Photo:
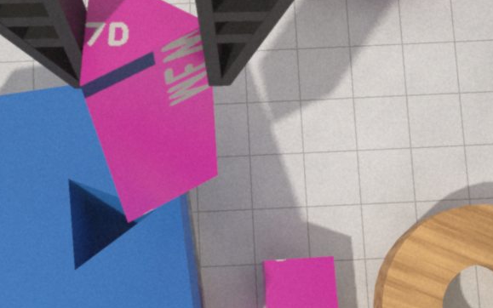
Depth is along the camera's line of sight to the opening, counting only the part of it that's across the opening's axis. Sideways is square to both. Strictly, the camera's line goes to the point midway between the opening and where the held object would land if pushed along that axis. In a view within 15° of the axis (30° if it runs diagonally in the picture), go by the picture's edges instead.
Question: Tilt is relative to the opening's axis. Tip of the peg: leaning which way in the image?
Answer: Left
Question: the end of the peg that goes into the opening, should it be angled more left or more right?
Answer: right
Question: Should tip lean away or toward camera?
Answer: away
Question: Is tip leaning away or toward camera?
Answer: toward
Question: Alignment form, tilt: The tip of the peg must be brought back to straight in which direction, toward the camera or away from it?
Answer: The tip must be brought back 2° away from the camera.
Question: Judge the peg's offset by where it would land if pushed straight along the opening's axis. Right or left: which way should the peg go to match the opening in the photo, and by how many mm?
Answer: Left, 18.0 mm
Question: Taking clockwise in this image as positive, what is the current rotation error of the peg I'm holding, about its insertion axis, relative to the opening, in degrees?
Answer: +8°
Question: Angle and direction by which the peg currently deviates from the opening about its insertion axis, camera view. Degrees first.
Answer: 8° clockwise
